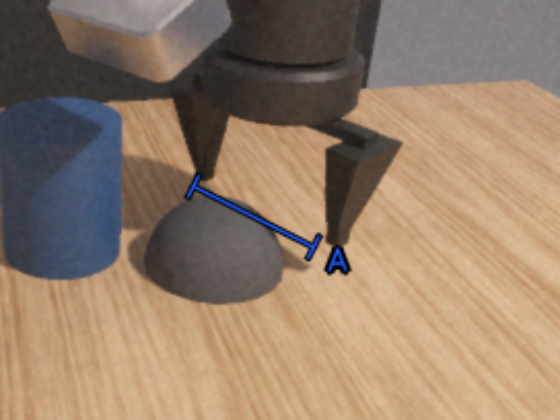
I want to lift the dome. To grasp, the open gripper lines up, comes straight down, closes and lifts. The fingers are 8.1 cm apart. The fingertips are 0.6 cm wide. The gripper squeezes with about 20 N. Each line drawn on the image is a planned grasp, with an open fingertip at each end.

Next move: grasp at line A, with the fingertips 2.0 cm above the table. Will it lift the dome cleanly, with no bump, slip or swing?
No
